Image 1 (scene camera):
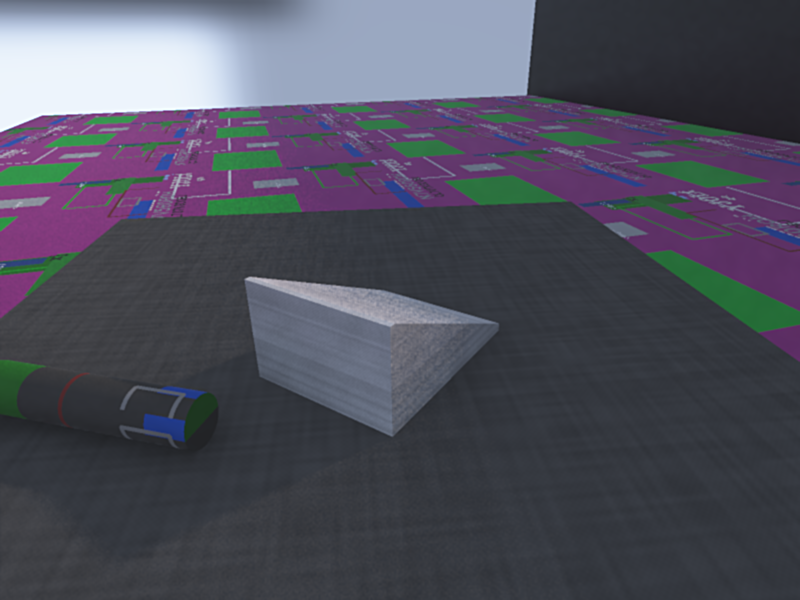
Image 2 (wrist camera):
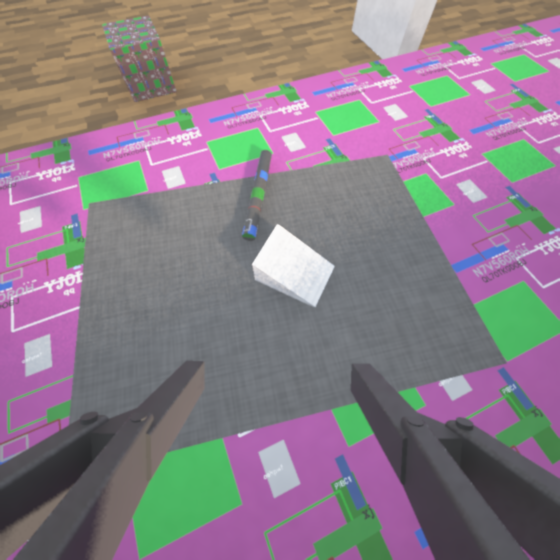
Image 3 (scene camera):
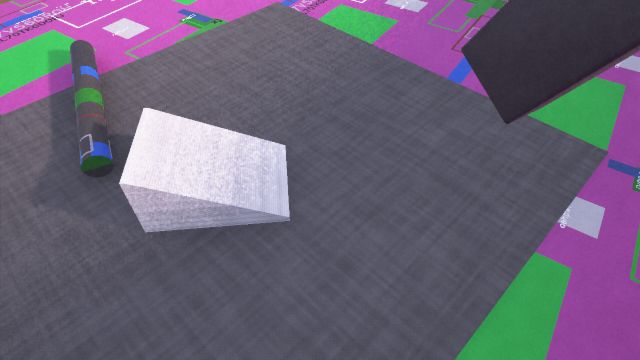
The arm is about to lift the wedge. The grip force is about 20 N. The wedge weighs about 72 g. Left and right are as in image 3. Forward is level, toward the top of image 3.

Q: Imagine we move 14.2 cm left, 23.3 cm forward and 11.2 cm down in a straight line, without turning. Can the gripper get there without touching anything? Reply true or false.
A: true
